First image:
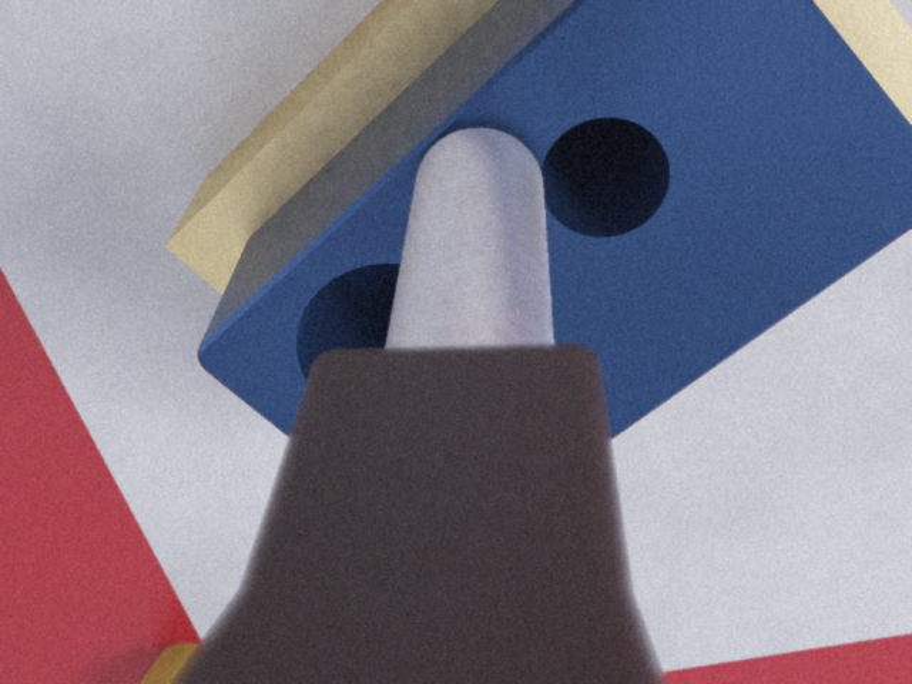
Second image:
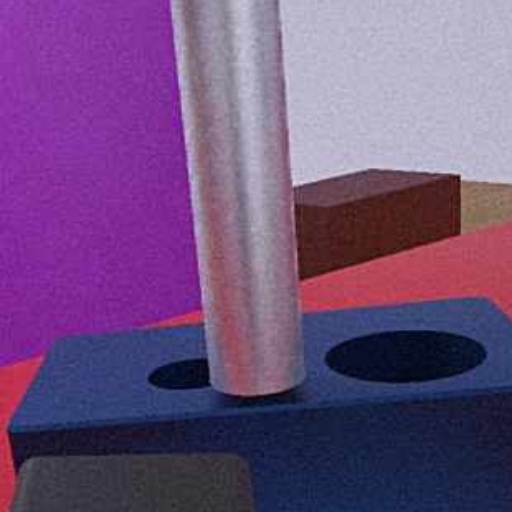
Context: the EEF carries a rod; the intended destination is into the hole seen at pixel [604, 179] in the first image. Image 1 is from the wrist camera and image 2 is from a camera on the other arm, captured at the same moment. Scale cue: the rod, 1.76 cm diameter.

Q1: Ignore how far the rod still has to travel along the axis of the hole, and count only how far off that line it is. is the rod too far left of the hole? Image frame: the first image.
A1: yes

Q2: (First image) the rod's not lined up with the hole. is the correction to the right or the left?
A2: to the right
